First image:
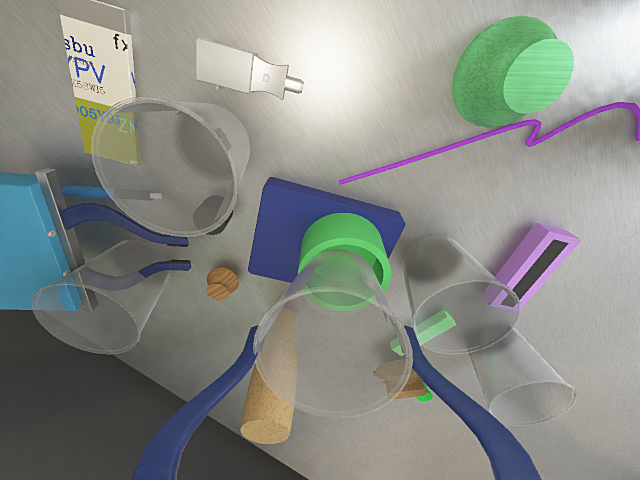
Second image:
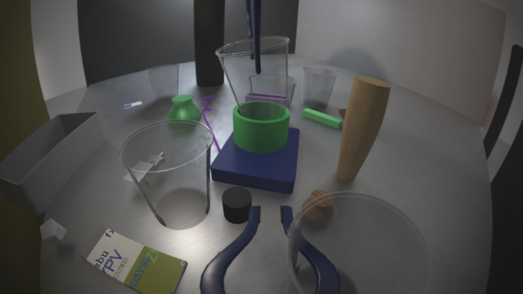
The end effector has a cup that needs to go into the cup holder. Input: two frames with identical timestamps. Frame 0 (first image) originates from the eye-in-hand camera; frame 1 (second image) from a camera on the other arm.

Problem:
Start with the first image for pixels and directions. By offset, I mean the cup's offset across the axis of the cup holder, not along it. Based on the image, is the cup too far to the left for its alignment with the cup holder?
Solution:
Yes
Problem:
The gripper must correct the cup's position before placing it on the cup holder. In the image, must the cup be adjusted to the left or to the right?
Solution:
To the right
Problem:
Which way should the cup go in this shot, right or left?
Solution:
It should go right.
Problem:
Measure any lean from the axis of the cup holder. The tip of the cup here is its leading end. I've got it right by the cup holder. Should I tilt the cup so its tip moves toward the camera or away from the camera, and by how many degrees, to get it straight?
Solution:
Tip toward the camera, 13°
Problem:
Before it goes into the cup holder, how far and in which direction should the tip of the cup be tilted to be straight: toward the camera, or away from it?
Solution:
13° toward the camera
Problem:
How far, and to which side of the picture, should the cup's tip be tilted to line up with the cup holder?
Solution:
4° to the left
